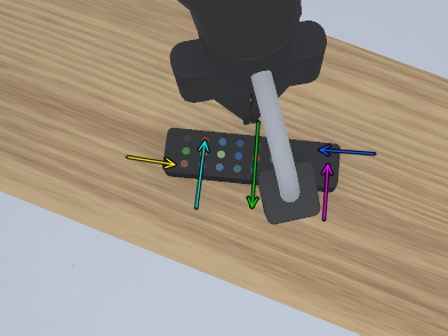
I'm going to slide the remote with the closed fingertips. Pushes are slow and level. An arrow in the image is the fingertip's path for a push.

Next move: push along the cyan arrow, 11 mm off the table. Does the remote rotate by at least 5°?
Yes.
